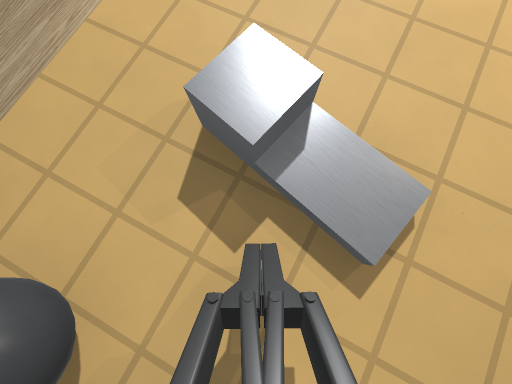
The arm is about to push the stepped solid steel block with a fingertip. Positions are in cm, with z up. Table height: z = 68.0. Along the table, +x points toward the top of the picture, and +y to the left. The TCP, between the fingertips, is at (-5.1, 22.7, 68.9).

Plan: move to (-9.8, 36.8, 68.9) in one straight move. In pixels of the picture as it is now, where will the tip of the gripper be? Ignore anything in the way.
(4, 342)

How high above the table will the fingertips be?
0.9 cm

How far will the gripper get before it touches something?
About 7.1 cm
